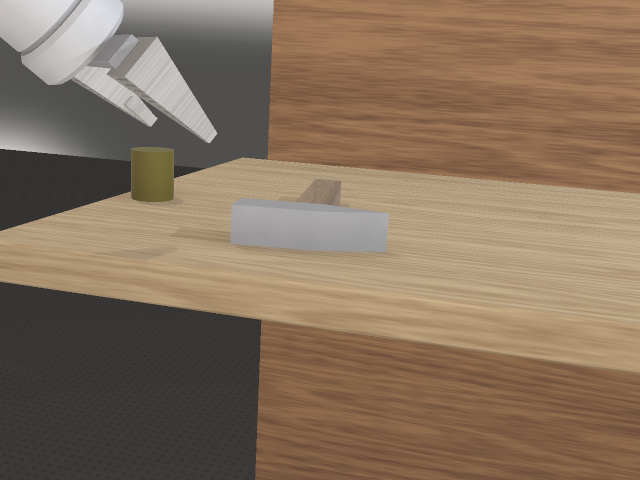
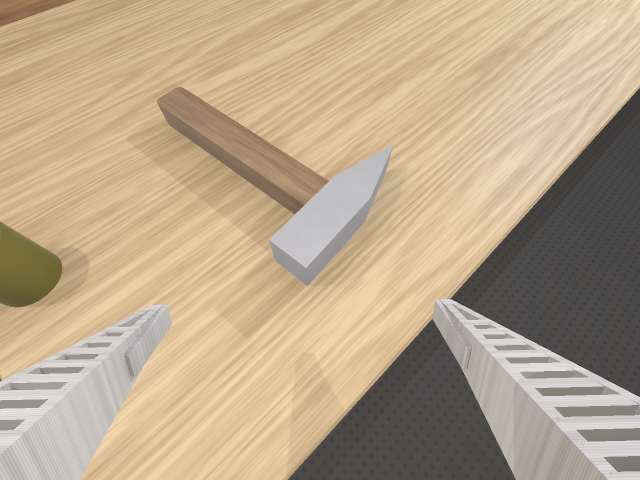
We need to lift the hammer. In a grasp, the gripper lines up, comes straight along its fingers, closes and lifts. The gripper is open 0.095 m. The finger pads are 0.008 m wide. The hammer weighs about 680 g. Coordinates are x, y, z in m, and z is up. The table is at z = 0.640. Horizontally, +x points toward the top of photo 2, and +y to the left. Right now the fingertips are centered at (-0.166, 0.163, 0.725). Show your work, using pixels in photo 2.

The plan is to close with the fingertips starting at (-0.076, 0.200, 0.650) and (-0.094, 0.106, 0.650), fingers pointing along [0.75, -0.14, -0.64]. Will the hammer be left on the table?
Open fingertips: (259, 215) and (394, 237)
Their height above the table: 0.010 m
Way in: clear.
The fingers overlap it by 0.035 m from their tips.
Width at the pads: 0.045 m
Once gripped, the pads press on it head-on.
Weight: about 680 g
Center of mass: (324, 209)
The pads can hold that.
Answer: No
